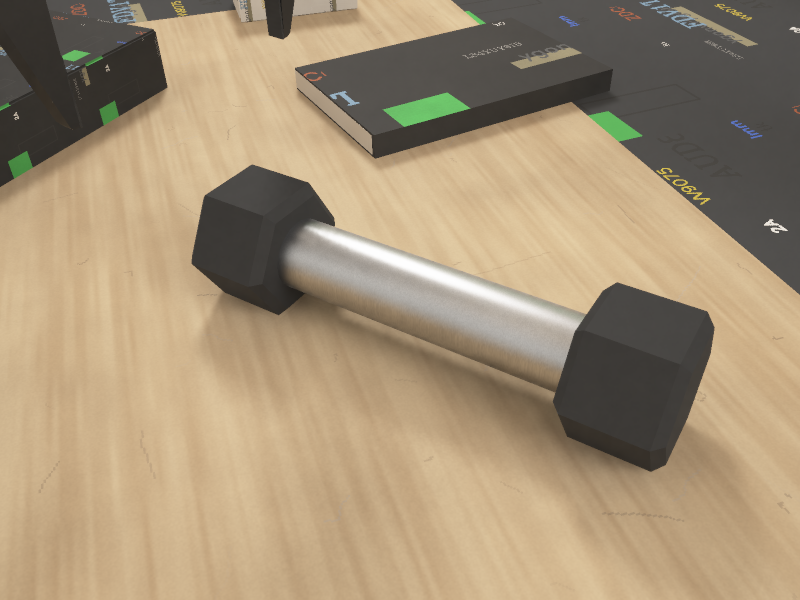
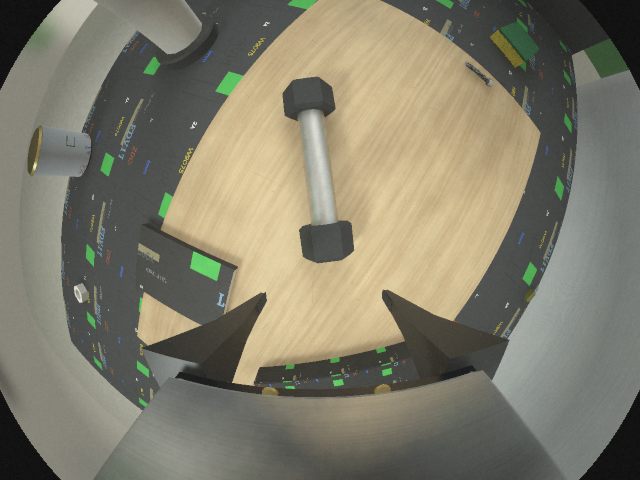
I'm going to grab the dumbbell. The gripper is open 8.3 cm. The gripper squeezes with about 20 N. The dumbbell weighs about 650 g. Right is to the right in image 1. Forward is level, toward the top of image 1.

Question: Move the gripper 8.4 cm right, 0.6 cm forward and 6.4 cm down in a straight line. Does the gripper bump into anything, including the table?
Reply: Yes
